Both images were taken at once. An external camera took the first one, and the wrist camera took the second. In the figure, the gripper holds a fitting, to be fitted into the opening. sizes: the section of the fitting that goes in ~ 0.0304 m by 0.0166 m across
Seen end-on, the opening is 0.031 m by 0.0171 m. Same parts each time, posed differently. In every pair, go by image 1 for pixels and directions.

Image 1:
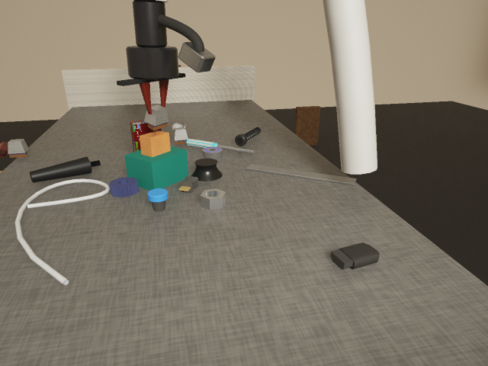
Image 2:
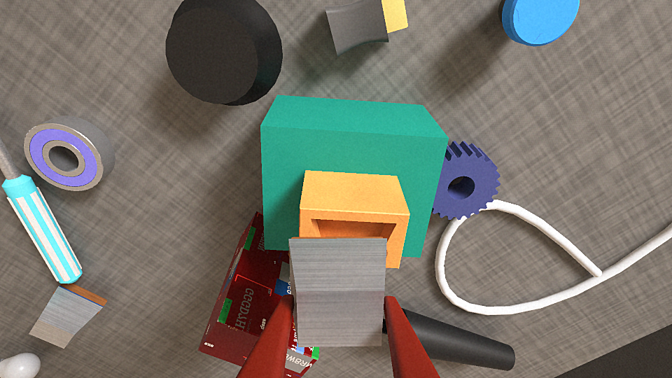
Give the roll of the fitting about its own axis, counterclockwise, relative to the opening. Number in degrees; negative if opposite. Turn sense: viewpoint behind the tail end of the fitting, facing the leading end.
4
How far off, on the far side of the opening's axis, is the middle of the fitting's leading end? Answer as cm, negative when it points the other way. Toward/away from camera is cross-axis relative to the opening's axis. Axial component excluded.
0.4
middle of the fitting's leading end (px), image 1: (156, 127)
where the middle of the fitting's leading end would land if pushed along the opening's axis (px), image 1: (157, 133)

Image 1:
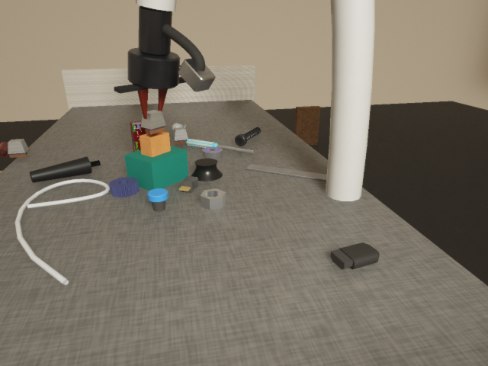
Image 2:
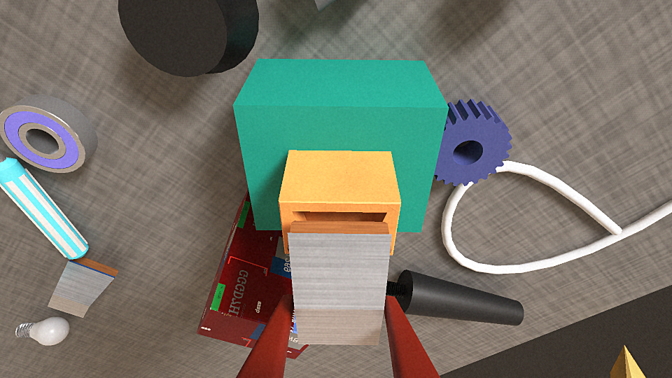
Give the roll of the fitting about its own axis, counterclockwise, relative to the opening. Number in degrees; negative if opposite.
0
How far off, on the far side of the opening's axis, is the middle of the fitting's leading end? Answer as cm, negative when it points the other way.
0.0
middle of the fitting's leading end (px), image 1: (154, 131)
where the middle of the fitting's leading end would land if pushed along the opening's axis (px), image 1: (154, 134)
